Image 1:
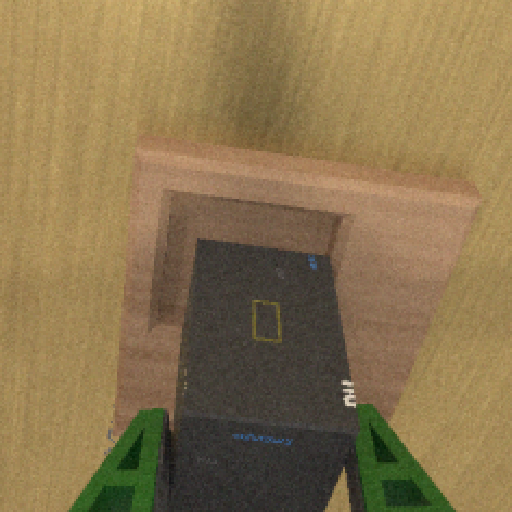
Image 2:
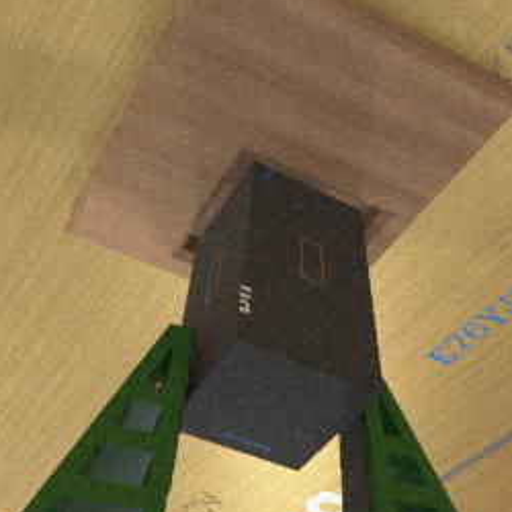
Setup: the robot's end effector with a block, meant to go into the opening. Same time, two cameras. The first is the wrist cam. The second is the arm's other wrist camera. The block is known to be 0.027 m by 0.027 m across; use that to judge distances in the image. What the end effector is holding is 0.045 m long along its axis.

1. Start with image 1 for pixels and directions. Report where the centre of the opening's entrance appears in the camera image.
(244, 279)

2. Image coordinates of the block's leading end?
(252, 295)

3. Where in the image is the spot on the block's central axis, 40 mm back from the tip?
(255, 452)

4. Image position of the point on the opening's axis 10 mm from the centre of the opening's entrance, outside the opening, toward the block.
(245, 309)

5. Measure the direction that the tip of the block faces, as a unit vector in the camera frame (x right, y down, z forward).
[-0.01, -0.60, 0.80]

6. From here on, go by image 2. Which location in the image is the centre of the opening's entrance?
(279, 235)

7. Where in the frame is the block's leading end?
(277, 224)

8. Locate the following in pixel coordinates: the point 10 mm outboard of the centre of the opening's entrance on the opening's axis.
(277, 269)

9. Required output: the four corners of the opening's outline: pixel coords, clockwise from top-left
(246, 155), (383, 216), (306, 303), (180, 254)

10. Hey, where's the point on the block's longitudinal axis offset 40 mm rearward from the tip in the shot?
(271, 386)

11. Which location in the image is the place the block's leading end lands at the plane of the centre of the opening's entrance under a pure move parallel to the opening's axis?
(278, 222)

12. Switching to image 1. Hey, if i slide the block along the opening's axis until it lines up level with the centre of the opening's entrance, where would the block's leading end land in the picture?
(252, 293)

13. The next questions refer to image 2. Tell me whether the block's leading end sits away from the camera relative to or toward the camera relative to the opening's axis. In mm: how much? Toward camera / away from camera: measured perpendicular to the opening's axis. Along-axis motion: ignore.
Toward, 4.2 mm

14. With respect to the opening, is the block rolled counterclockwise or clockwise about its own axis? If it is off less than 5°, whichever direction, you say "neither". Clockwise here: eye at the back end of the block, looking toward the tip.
neither

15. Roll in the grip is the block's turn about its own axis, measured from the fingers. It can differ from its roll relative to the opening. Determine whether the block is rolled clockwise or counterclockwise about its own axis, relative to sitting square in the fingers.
Clockwise

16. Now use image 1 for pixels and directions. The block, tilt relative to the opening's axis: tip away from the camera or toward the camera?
Toward
